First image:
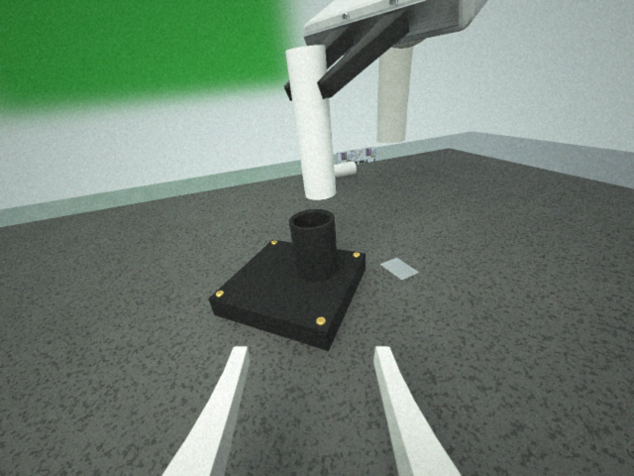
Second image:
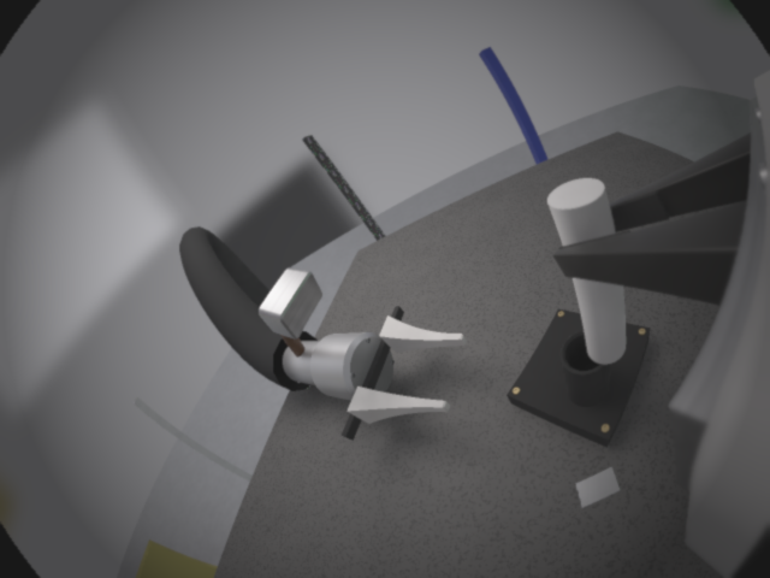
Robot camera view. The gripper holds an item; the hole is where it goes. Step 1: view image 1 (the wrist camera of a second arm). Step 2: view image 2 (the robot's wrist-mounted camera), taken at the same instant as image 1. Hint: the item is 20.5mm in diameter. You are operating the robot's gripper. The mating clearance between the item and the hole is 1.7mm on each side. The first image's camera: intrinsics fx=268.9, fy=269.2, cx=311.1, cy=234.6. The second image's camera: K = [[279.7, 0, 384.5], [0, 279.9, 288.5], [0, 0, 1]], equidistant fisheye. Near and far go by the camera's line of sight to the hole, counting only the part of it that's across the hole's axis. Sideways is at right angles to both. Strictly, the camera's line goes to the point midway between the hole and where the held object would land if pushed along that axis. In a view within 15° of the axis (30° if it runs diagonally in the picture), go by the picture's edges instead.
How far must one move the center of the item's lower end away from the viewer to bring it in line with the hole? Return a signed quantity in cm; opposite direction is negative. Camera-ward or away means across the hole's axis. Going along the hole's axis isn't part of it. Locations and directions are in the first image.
-1.17

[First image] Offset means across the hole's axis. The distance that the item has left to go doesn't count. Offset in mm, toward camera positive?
-11.7 mm

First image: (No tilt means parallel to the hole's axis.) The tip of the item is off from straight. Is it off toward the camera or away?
away

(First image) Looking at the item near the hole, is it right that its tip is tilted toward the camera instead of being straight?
No

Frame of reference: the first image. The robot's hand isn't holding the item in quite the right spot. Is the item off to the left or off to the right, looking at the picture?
It's off to the right.

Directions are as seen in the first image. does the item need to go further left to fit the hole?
yes
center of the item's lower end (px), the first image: x=320, y=193
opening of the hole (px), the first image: x=311, y=218
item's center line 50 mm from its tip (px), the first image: x=311, y=111
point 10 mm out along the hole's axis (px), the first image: x=309, y=203
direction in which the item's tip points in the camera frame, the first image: [0.12, 0.86, 0.50]
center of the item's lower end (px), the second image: x=606, y=346
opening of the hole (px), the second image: x=585, y=350
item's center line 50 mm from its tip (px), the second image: x=595, y=265
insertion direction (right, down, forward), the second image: [0.55, 0.71, 0.43]
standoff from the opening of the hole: 1.17 cm
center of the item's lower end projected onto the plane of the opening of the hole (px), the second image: x=606, y=359
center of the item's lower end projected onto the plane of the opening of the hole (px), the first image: x=322, y=209

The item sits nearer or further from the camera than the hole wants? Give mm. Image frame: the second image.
Nearer, 7.4 mm.

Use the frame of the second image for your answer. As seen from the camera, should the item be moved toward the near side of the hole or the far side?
far
